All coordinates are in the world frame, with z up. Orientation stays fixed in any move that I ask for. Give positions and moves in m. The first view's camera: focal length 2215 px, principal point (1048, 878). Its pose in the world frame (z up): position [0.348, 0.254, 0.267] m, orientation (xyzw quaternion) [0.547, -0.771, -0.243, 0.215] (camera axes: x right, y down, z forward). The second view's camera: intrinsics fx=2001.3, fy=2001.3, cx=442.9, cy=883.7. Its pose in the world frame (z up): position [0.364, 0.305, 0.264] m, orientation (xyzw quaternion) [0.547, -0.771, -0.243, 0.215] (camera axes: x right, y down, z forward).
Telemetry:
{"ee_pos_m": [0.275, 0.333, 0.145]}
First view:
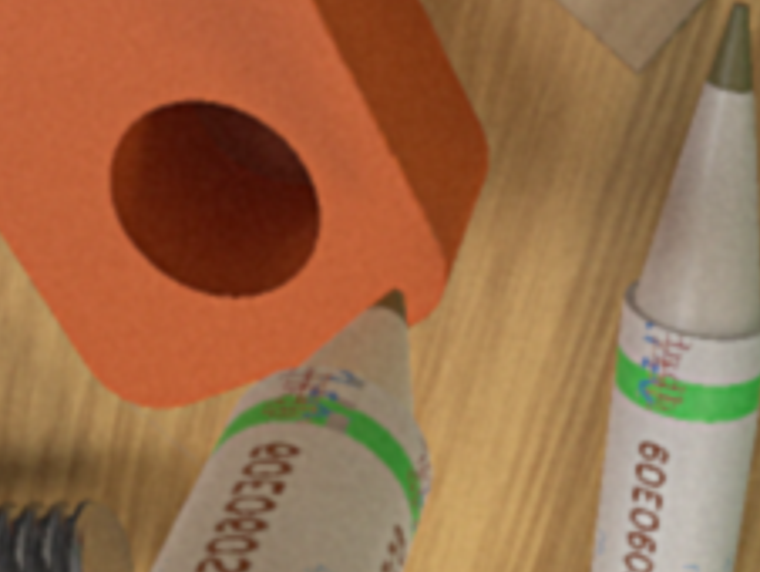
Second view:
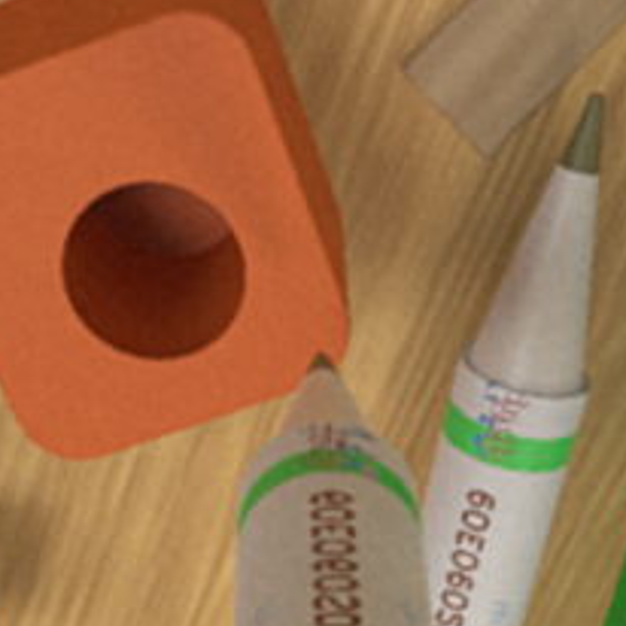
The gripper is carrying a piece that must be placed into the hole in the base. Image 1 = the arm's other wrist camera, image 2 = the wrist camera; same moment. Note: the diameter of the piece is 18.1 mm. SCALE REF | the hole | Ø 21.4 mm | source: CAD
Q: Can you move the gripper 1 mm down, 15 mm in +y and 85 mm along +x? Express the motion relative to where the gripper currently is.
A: [0.085, 0.015, -0.001]

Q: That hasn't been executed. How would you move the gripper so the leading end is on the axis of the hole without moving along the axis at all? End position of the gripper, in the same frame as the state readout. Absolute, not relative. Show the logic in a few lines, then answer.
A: Now at [0.275, 0.333, 0.145]
Move by [0.013, 0.016, 0.000]
x: 0.275 + 0.013 = 0.288
y: 0.333 + 0.016 = 0.349
z: 0.145 + 0.000 = 0.145
Answer: [0.288, 0.349, 0.145]
